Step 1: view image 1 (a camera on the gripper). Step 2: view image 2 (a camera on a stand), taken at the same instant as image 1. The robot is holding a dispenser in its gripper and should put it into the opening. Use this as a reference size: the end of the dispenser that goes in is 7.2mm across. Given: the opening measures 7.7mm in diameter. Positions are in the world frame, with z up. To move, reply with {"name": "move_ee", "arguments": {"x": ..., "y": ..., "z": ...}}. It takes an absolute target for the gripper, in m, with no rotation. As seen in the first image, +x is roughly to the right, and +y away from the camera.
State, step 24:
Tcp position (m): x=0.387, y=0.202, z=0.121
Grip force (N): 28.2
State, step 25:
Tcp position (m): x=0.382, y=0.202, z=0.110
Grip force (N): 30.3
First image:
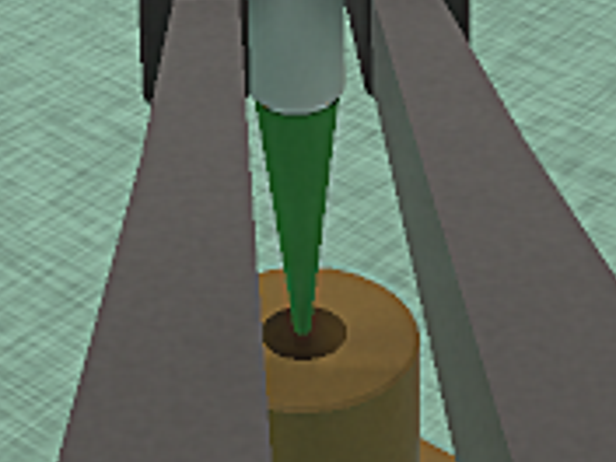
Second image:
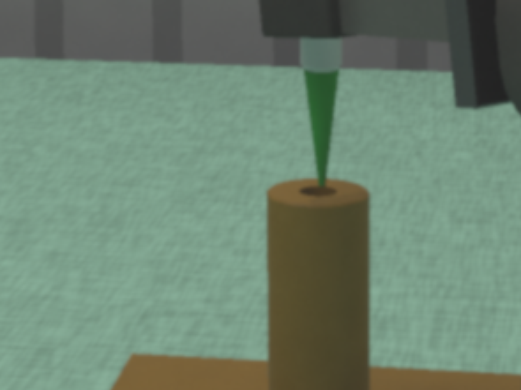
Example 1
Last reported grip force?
30.3 N

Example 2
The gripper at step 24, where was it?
x=0.387, y=0.202, z=0.121

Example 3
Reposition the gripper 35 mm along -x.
{"name": "move_ee", "arguments": {"x": 0.347, "y": 0.202, "z": 0.110}}
